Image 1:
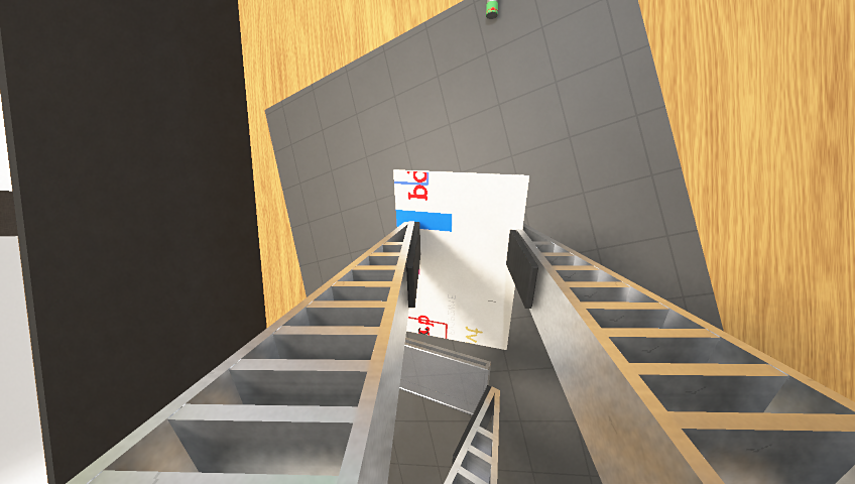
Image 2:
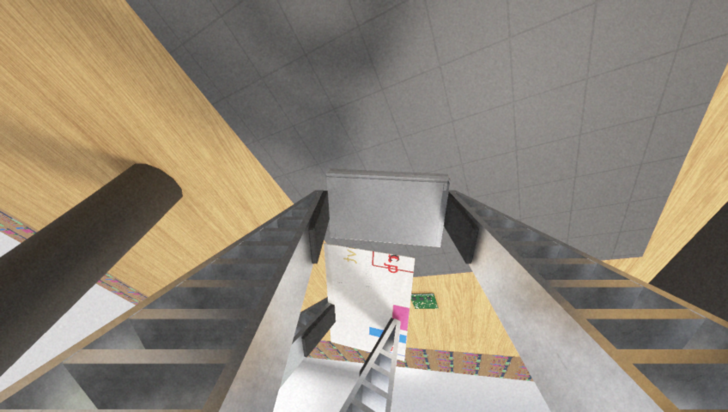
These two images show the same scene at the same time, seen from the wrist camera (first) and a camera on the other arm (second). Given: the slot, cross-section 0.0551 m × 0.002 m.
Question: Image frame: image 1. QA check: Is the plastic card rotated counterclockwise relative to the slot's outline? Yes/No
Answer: Yes
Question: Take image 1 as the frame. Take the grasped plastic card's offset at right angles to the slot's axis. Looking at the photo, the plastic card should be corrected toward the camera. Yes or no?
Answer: No
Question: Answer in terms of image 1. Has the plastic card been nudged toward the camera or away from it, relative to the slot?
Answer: Toward it
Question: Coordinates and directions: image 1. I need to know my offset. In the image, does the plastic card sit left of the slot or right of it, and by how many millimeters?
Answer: Right of it, 9.5 mm
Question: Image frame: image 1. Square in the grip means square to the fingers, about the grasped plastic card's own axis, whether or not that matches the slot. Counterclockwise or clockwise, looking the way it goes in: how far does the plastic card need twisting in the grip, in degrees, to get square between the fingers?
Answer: counterclockwise, 14 degrees
